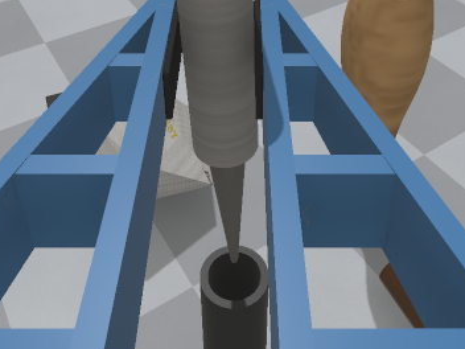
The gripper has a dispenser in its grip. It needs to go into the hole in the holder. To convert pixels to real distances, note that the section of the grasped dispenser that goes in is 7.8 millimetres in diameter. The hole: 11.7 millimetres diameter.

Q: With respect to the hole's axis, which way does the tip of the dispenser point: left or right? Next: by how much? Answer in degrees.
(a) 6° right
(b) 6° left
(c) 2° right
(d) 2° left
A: c
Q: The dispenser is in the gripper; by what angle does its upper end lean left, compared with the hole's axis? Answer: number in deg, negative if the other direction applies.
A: 2
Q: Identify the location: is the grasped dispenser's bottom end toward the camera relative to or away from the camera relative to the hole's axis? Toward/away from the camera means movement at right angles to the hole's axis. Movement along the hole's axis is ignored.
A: away
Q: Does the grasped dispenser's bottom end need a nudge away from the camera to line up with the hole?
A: no
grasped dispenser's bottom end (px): (234, 259)
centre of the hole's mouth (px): (234, 275)
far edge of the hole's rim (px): (234, 251)
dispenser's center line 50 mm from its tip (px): (221, 79)
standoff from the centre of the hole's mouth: 4.3 mm
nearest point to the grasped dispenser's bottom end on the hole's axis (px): (234, 262)
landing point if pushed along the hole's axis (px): (234, 272)
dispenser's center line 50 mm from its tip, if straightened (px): (232, 78)
